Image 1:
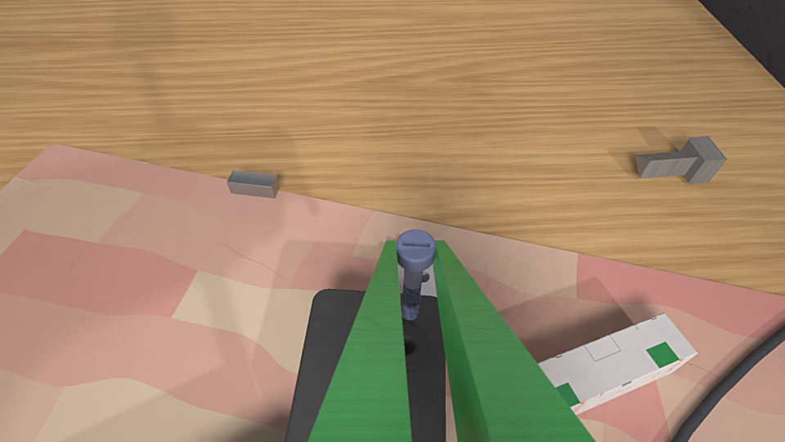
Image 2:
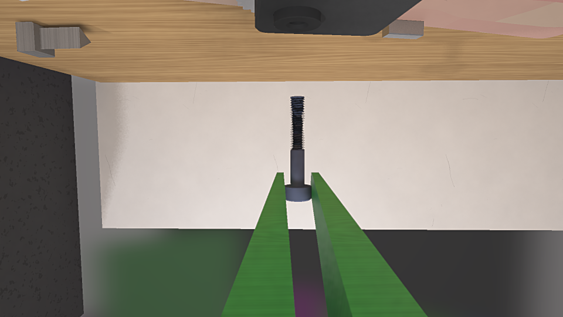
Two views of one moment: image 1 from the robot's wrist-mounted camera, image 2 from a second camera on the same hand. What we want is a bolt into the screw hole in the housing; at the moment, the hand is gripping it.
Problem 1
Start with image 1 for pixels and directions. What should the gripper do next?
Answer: It's lined up and straight, so push it straight in.
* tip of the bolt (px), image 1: (409, 312)
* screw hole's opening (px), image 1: (406, 345)
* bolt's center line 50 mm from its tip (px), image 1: (415, 252)
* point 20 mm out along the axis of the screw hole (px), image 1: (408, 328)
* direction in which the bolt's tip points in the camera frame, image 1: [-0.01, 0.62, 0.78]
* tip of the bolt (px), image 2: (297, 96)
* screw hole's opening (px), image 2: (297, 25)
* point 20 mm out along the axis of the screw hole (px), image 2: (297, 64)
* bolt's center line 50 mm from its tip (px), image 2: (297, 189)
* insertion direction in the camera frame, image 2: [0.00, -1.00, -0.08]
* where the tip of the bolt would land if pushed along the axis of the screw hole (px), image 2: (297, 25)
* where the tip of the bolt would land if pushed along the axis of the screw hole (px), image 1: (406, 345)
